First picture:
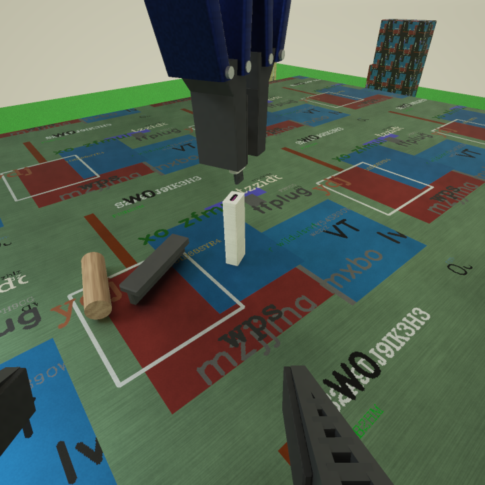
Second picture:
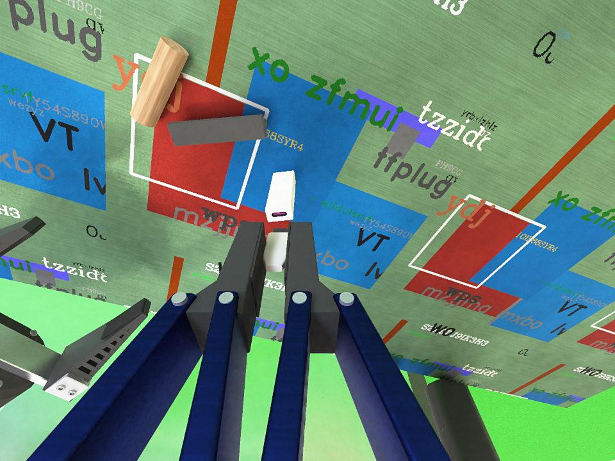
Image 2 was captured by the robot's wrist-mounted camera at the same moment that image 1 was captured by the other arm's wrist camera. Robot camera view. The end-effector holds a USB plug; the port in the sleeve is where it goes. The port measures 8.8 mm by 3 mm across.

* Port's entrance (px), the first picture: [233, 197]
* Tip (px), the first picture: [239, 181]
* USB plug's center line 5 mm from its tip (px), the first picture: [238, 173]
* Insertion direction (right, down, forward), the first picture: [0.01, 0.80, 0.60]
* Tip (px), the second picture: [280, 230]
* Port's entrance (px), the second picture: [279, 214]
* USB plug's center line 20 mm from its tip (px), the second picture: [277, 250]
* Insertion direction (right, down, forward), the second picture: [0.00, -0.59, 0.81]
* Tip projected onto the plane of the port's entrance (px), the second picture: [282, 219]
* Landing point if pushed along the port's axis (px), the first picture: [239, 197]

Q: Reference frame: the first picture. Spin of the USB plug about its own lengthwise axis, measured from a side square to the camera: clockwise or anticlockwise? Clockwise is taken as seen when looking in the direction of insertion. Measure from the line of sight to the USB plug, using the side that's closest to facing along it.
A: Clockwise

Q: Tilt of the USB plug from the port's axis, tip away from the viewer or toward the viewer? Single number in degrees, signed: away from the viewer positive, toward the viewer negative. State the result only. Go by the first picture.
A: -3

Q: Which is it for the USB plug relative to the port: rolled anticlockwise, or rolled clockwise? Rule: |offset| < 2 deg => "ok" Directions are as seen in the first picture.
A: Clockwise

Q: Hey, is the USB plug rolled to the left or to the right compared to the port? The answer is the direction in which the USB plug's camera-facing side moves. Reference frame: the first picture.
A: Left
